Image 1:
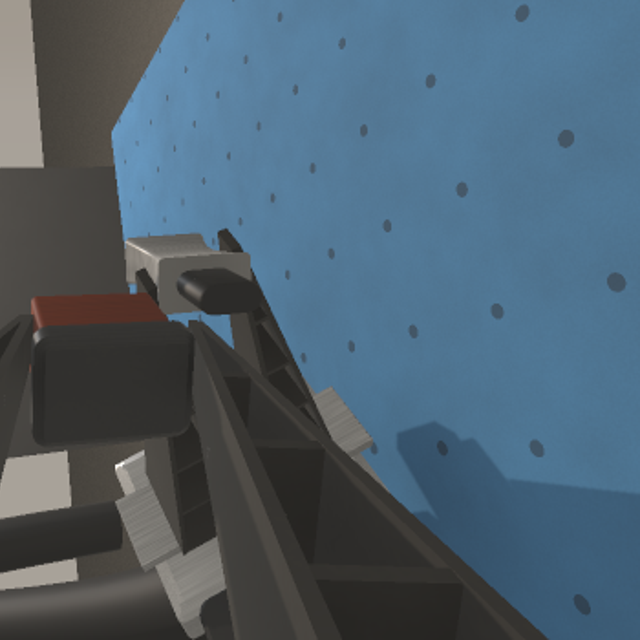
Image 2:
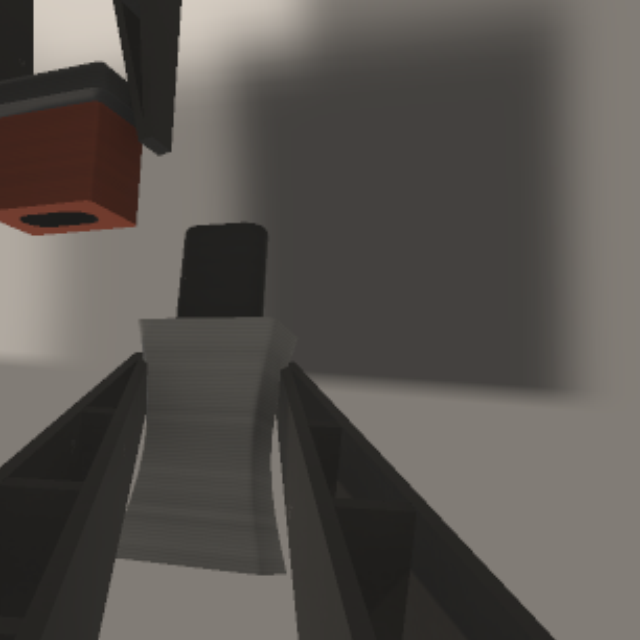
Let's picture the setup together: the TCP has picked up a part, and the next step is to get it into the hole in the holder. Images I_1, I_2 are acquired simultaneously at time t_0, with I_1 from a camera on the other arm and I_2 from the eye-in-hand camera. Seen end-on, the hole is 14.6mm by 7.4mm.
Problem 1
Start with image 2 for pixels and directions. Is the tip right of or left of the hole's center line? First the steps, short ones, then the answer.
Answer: Tip at (226, 231), hole at (58, 219)
Gap along the axis ≈ 3.1 mm
Pushed straight in, it lands at (227, 212)
Its miss has a component of 167.3 px right
Scale that way ≈ 6.15 px/mm
Offset = 167.3 / 6.15 = 27.2 mm
So: Right
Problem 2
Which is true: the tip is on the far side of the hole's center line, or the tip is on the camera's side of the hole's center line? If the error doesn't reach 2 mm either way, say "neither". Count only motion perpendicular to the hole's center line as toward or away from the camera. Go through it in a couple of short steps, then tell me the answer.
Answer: Image 2: tip at (226, 231), hole at (58, 219)
Image 1: tip at (232, 299), hole at (90, 333)
Let g be the gap along the axis, d the offset away from image 2's camera, and s the offset to the right in image 2
s ≈ 27.2 mm
In image 2 it looks -0.8 mm out along the axis: 0.96 g + 0.27 d - 0.03 s = -0.8
In image 1 it looks -5.8 mm out along the axis: 0.41 g + 0.91 d + 0.11 s = -5.8
Solving: g = 3.1 mm, d = -11.1 mm
So: Camera's side
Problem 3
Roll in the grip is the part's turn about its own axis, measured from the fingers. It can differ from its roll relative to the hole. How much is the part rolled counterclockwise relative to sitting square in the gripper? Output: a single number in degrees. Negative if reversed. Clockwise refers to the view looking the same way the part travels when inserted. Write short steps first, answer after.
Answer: Across its tip, its midline runs from (189, 233) to (265, 228)
Square in the fingers, that would run from (186, 227) to (267, 234)
So it's rolled about 22° counterclockwise
So: 22
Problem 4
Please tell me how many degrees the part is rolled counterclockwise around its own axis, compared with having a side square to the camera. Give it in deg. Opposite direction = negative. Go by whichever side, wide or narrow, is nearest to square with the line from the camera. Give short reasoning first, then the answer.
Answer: Across its tip, its midline runs from (189, 233) to (265, 228)
Square to the camera, that would run from (186, 227) to (267, 234)
So it's rolled about 22° counterclockwise
So: 22
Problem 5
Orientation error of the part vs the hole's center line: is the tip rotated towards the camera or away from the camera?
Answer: Away
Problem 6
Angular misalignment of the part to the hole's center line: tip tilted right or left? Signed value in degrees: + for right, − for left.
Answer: 3
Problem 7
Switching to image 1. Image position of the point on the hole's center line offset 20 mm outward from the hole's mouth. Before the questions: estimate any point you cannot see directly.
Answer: (75, 298)
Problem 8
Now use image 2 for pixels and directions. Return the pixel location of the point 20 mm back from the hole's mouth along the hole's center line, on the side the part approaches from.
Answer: (46, 337)
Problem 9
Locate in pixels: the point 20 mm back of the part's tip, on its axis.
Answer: (215, 357)
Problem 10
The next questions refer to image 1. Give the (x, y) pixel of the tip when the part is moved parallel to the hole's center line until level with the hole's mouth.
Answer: (238, 304)
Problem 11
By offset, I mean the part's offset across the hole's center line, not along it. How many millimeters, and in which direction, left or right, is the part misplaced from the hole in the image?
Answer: 29.2 mm, right
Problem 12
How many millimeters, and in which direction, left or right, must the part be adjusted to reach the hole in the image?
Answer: 29.2 mm, left
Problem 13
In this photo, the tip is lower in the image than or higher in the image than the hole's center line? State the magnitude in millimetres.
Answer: 3.3 mm higher
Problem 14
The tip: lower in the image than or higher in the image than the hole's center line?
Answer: Higher
